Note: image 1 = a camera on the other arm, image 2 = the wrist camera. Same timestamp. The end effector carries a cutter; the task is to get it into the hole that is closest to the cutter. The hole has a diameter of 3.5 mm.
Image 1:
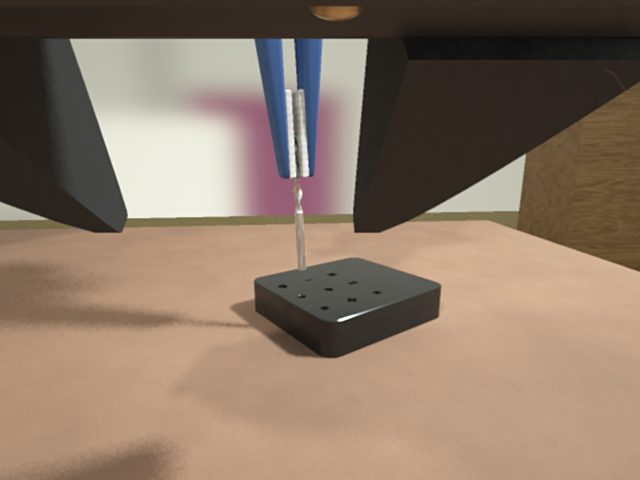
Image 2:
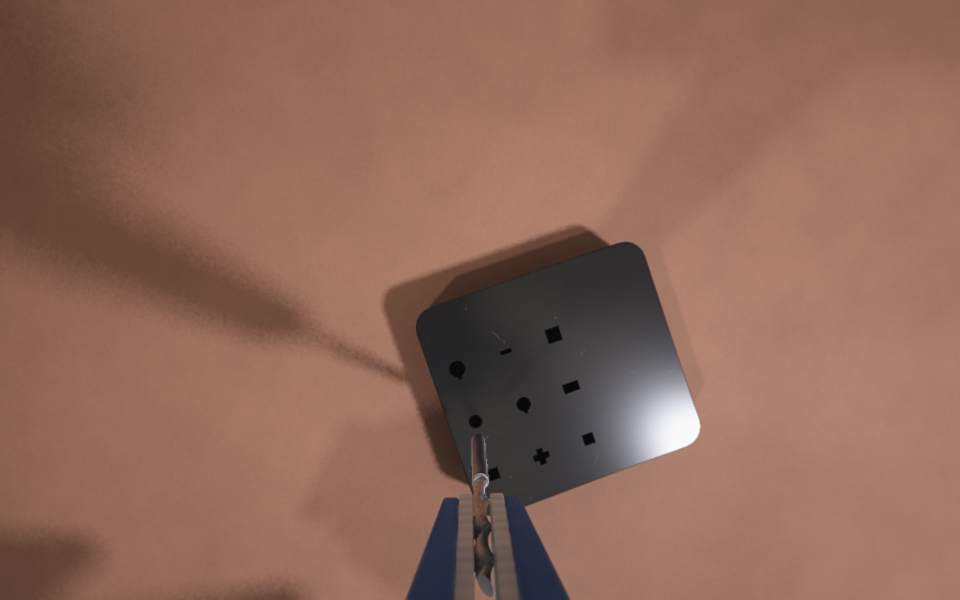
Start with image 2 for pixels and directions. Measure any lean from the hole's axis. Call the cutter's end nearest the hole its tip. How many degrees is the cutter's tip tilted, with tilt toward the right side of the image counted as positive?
3°
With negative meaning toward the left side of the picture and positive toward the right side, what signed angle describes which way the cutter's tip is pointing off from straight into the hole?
+3°
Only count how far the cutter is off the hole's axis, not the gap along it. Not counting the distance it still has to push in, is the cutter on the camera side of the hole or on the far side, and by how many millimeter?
On the far side, 1.1 mm.
